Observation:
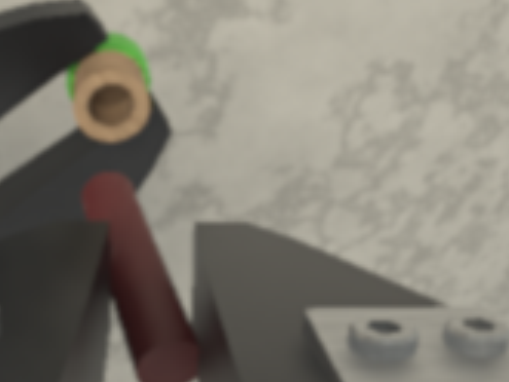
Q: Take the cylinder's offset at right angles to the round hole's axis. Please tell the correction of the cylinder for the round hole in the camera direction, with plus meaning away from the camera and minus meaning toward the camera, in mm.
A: -4.4 mm
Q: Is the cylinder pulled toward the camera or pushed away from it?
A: pushed
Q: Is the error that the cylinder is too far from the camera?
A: Yes
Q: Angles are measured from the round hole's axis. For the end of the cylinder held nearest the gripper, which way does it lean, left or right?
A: right
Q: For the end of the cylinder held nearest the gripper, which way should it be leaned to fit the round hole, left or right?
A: left
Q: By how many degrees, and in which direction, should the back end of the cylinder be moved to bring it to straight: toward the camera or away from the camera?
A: 2°, toward the camera
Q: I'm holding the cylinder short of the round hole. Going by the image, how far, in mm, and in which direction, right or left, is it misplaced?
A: 2.5 mm, left
